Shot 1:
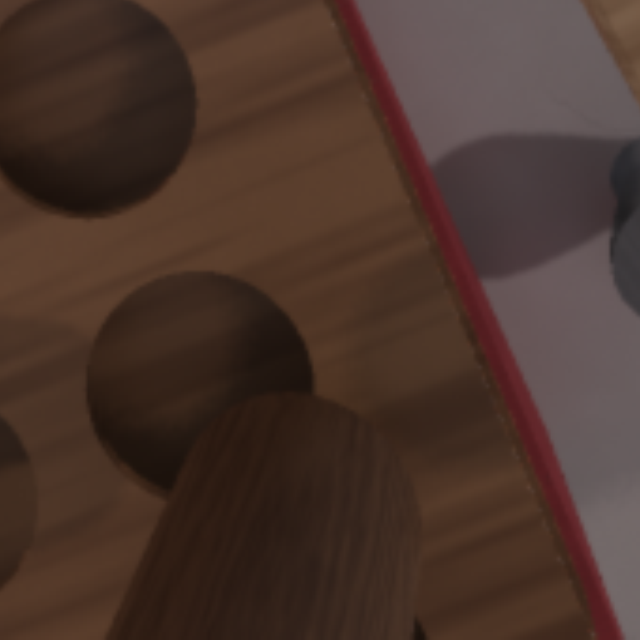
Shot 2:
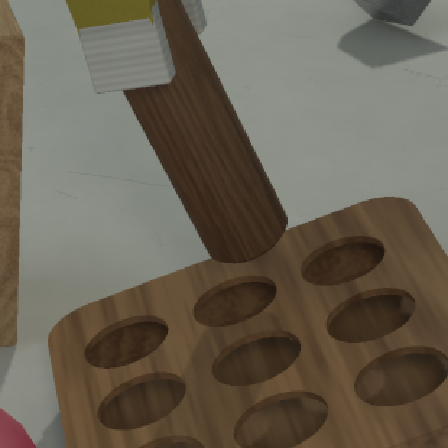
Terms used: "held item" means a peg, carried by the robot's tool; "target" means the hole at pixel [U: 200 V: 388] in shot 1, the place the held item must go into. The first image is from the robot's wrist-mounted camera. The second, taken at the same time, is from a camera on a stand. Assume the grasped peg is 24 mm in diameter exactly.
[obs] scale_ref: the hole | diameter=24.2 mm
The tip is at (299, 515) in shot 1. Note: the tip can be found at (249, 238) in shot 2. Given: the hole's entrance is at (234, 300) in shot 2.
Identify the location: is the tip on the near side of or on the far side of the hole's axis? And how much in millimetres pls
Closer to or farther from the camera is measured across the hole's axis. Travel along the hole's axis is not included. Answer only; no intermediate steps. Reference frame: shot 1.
Far side, 5.9 mm

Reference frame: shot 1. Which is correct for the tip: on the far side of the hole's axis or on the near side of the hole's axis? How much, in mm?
Far side, 5.9 mm

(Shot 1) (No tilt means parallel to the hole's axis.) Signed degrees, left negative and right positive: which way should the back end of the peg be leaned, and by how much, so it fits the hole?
+7°

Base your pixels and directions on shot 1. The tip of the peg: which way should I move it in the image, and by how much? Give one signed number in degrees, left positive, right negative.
7°
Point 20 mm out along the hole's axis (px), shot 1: (189, 479)
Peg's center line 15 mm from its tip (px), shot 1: (279, 586)
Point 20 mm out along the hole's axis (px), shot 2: (212, 240)
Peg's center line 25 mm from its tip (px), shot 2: (214, 169)
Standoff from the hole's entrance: 12.7 mm
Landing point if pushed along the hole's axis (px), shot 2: (263, 276)
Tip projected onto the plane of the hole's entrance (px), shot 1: (298, 454)
